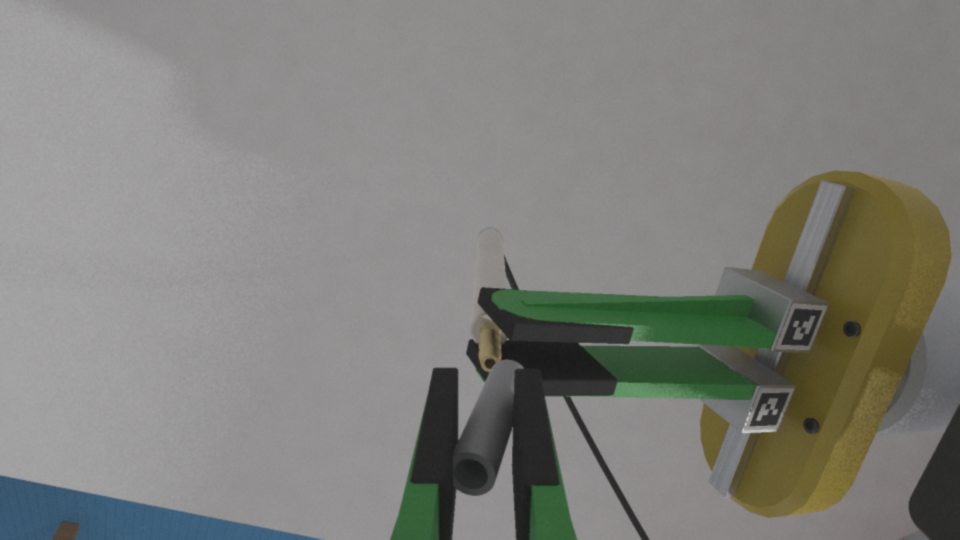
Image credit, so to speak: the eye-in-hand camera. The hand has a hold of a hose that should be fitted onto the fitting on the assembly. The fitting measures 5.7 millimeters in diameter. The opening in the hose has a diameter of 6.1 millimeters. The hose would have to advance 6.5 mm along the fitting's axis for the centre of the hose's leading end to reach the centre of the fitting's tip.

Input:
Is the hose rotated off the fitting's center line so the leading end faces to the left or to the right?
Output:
right
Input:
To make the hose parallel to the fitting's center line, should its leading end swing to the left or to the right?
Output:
left
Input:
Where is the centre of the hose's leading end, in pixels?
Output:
[508, 376]
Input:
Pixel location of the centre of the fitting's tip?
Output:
[489, 363]
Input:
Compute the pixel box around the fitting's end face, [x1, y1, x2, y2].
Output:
[480, 355, 499, 371]
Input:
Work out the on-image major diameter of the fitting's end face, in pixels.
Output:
18 px
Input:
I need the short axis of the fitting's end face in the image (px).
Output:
17 px
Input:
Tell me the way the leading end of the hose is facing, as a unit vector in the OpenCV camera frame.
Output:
[0.21, -0.28, 0.93]
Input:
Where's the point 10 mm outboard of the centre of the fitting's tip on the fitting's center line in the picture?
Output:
[489, 383]
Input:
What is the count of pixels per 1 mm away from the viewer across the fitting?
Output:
3.8
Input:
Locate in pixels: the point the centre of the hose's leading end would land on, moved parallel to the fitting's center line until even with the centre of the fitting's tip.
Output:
[508, 363]
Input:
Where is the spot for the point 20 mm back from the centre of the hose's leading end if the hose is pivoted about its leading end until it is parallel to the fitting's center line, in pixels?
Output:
[511, 423]
